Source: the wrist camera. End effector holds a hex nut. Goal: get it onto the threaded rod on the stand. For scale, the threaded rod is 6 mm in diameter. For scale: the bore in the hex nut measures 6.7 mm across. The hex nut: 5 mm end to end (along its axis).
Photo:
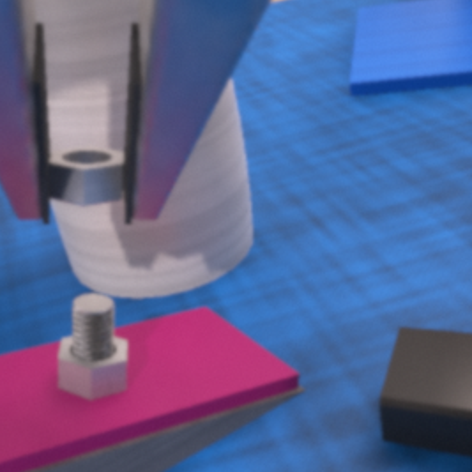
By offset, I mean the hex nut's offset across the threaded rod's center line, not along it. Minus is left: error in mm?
-0.9 mm

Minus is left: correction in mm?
0.9 mm
